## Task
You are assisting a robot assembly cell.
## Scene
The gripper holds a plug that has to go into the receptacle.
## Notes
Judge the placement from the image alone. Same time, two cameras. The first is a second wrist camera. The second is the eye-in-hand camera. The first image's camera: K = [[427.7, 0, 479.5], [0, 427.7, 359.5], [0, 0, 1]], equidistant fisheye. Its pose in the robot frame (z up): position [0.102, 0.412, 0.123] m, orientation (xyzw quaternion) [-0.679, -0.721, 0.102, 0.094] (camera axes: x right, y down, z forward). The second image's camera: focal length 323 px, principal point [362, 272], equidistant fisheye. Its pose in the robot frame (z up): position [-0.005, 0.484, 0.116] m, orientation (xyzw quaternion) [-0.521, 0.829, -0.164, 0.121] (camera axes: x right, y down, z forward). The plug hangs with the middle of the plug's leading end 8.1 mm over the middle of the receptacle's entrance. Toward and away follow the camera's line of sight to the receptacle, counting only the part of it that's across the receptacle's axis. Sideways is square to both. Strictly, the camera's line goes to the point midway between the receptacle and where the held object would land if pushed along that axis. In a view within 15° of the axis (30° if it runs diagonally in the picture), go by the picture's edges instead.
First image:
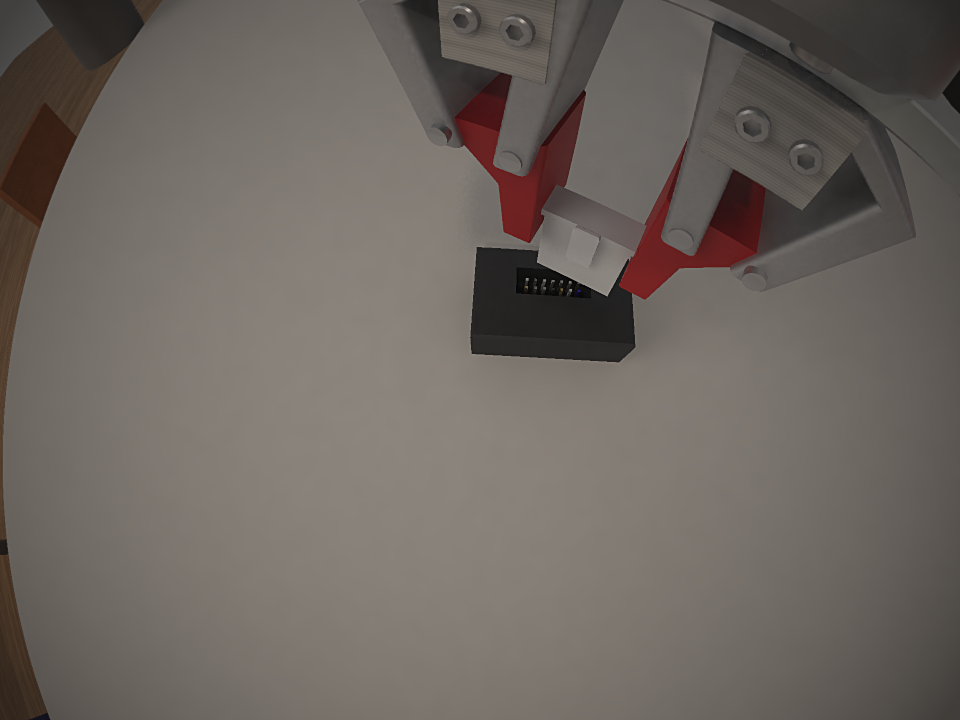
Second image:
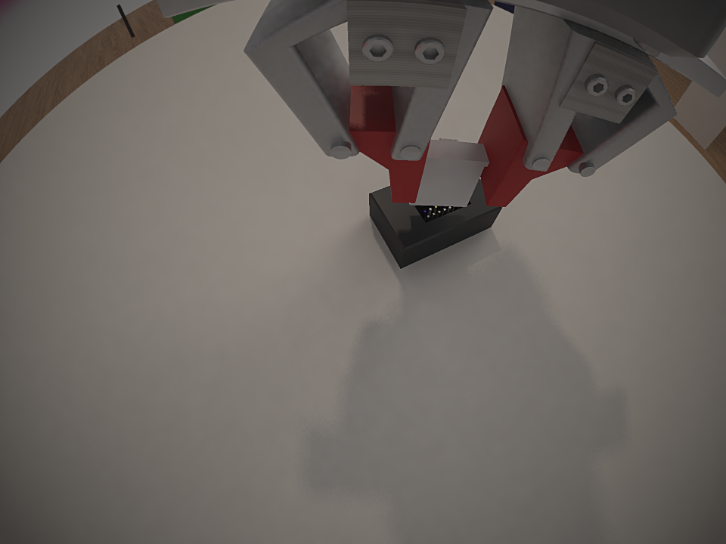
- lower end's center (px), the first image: [577, 268]
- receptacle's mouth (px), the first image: [554, 282]
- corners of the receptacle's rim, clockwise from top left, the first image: [516, 267], [590, 272], [591, 298], [515, 293]
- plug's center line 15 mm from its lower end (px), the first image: [587, 238]
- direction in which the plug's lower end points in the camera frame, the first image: [0.04, 0.28, 0.96]
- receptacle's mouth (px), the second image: [443, 204]
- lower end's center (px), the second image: [437, 197]
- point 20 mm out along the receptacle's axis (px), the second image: [454, 170]
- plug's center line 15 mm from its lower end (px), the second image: [445, 169]
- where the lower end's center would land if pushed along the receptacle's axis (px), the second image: [433, 210]
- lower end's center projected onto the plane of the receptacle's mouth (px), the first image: [571, 282]

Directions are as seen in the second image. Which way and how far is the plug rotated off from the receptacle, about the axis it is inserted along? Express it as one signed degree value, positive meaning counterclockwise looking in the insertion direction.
-25°

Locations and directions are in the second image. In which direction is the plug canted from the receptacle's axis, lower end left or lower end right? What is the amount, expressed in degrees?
2° left

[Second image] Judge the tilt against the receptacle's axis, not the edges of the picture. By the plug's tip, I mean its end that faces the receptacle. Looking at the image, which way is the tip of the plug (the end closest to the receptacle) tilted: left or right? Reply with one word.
left

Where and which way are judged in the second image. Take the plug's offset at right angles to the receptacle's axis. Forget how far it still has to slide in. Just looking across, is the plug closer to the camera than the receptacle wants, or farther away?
closer

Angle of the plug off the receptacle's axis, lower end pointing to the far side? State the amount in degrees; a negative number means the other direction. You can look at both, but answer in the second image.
-1
